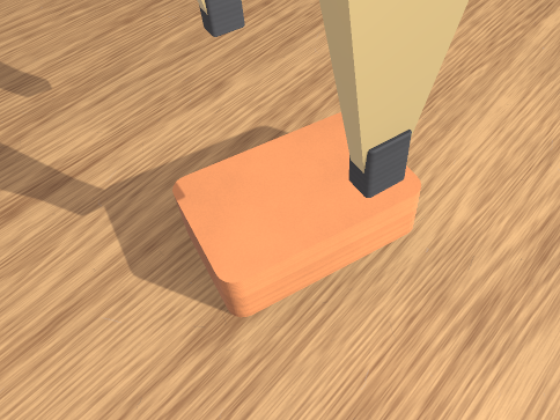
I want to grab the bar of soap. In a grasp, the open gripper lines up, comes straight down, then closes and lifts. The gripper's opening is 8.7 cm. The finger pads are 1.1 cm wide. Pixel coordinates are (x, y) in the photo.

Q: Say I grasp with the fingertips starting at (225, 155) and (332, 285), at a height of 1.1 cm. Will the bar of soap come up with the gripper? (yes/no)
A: yes
